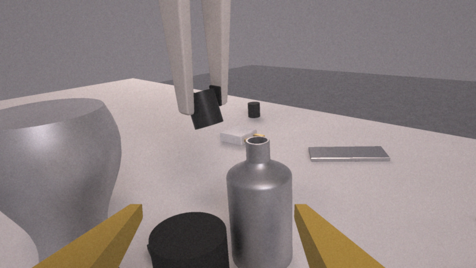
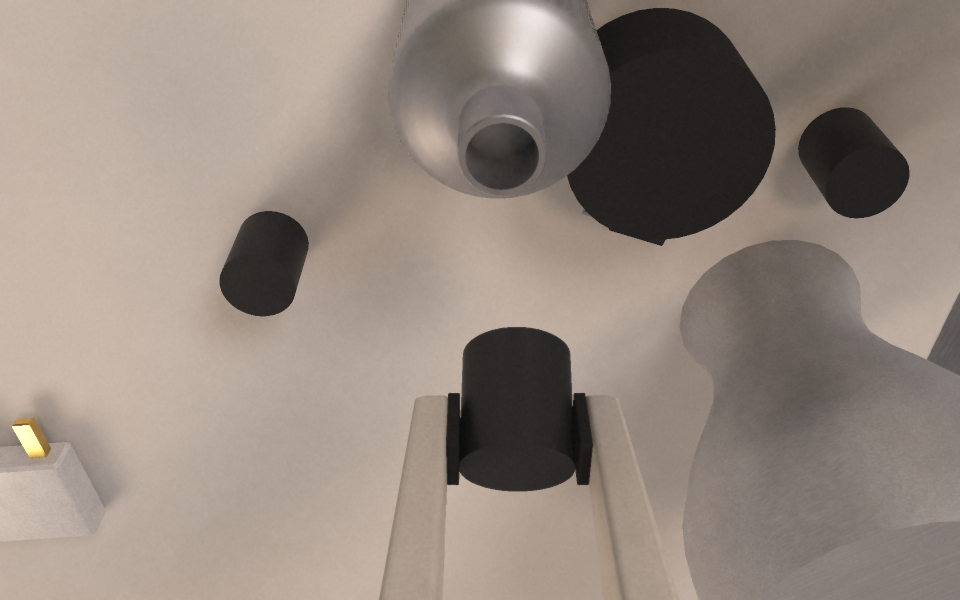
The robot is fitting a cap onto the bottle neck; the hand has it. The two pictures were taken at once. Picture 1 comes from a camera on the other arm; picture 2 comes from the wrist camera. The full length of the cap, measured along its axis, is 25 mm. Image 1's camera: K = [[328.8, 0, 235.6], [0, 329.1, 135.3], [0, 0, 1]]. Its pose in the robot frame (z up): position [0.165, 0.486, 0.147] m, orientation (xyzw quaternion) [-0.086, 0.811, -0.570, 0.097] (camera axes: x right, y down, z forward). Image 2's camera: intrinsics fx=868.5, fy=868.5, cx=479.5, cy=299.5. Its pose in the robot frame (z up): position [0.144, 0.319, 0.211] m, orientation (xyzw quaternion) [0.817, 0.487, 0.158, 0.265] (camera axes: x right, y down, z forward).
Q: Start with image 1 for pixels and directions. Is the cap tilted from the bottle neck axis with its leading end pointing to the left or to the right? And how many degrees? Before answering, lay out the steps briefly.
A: Leading end at (209, 125)
20 mm back along its center line: (201, 98)
If it were straight, that would be at (206, 98)
The difference has a component of 6.2 px to the left
At about 1.41 px/mm, that's 6.2 / 1.41 = 4.4 mm
Its tail end leans asin(4.4 / 20) = 13° that way, so its leading end points to the right
Answer: Right, 13°
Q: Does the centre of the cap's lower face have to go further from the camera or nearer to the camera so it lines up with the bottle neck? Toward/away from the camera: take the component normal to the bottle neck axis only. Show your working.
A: Image 1: leading end at (209, 125), bottle neck at (257, 140)
Image 2: leading end at (516, 354), bottle neck at (502, 157)
Let g be the gap along the axis, d the offset away from image 1's camera, and s the offset to the right in image 1
s ≈ -32.2 mm
In image 1 it looks 11.9 mm out along the axis: 0.94 g + 0.35 d + 0.03 s = 11.9
In image 2 it looks 1.0 mm across the axis (right is positive): -0.75 d - 0.66 s = 1.0
Solving: g = 3.6 mm, d = 27.0 mm
Answer: Nearer
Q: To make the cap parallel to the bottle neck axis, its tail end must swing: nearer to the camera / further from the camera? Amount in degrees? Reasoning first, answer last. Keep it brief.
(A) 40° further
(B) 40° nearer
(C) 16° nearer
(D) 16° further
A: If it were straight, the cap would be seen about 73° from end-on
It's seen about 89° from end-on
Its tail end leans 89 - 73 = 16° further from the camera, so its leading end points nearer to the camera
Answer: C
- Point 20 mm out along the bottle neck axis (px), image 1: (256, 110)
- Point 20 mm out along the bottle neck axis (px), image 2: (504, 215)
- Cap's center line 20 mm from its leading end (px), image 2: (516, 446)
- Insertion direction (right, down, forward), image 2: [0.00, -0.59, 0.81]
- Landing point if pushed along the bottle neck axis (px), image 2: (515, 343)
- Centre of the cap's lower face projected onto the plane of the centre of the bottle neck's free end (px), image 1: (209, 130)
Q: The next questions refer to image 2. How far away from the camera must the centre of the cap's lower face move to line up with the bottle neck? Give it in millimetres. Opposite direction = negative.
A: -42.1
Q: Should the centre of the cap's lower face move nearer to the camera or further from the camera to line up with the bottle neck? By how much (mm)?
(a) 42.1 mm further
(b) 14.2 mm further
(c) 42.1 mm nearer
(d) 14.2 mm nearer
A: c
